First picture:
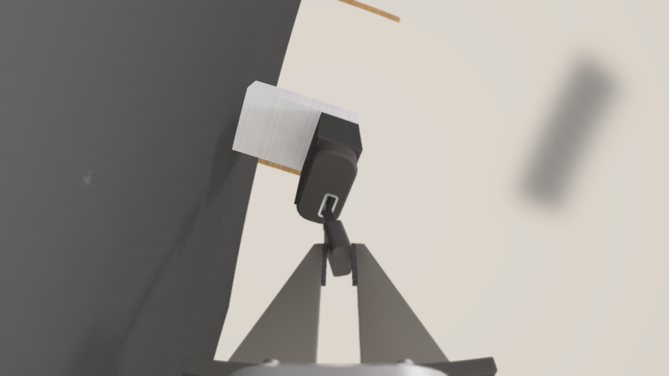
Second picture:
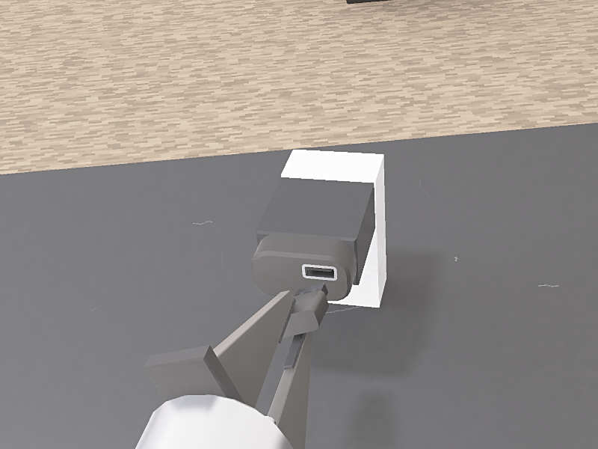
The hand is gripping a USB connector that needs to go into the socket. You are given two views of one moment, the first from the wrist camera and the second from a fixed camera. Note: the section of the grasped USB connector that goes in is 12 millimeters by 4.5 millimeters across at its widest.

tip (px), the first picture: [327, 219]
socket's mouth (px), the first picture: [328, 206]
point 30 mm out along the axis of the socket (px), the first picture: [326, 240]
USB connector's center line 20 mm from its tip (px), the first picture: [336, 245]
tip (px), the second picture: [313, 291]
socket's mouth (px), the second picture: [319, 272]
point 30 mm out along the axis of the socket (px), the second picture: [302, 319]
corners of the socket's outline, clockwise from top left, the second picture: [304, 266], [333, 269], [334, 278], [305, 275]
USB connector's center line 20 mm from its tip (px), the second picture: [301, 312]
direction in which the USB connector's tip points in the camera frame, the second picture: [0.24, -0.34, 0.91]
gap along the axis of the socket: 12.4 mm
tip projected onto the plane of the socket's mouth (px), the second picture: [319, 272]
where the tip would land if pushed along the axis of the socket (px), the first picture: [328, 206]

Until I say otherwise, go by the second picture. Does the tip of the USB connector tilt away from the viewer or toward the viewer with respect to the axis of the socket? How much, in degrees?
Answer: 14° away

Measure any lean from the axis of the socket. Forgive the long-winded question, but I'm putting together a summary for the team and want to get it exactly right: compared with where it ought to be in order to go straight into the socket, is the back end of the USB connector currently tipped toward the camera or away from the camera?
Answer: Toward

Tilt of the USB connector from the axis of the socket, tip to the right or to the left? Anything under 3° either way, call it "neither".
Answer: right

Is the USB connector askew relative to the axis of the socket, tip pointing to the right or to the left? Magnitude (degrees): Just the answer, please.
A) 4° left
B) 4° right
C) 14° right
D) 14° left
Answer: B

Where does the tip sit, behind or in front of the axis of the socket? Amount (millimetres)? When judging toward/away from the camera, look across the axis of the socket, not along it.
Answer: 0.0 mm

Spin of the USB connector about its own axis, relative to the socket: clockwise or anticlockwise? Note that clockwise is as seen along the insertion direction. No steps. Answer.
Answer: anticlockwise

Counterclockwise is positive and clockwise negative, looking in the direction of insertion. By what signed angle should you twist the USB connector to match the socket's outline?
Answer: -20°

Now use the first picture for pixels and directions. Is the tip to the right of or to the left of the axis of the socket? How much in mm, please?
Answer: 0.0 mm
